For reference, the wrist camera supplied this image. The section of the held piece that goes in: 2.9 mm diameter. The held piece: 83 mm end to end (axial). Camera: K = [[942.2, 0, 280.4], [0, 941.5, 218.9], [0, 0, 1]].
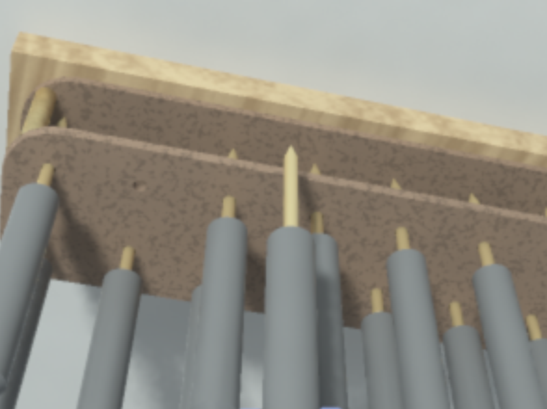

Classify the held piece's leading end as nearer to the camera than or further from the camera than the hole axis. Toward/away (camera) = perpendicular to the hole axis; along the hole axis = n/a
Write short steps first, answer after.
Leading end at (291, 146), hole at (140, 185)
Gap along the axis ≈ 3.7 mm
Pushed straight in, it lands at (290, 136)
Its miss has a component of 64.0 px nearer to the camera
Scale that way ≈ 3.63 px/mm
Offset = 64.0 / 3.63 = 17.6 mm
Final answer: nearer
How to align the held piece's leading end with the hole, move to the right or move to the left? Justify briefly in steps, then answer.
Leading end at (291, 146), hole at (140, 185)
Gap along the axis ≈ 3.7 mm
Pushed straight in, it lands at (290, 136)
Its miss has a component of 145.2 px to the right
Scale that way ≈ 4.55 px/mm
Offset = 145.2 / 4.55 = 31.9 mm
Final answer: left
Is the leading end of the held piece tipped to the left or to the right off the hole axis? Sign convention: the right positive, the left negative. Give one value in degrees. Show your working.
Leading end at (291, 146)
50 mm back along its center line: (290, 316)
If it were straight, that would be at (292, 316)
The difference has a component of 1.3 px to the left
At about 5.78 px/mm, that's 1.3 / 5.78 = 0.2 mm
Its back end leans asin(0.2 / 50) = 0° that way
Final answer: 0
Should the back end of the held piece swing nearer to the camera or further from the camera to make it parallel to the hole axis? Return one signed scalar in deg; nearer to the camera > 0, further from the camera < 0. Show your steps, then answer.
If it were straight, the held piece would be seen about 36° from end-on
It's seen about 36° from end-on
Its back end leans 36 - 36 = 0°
Final answer: 0
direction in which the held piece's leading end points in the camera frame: [0.01, -0.65, 0.76]
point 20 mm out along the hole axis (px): (128, 244)
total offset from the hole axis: 36.5 mm
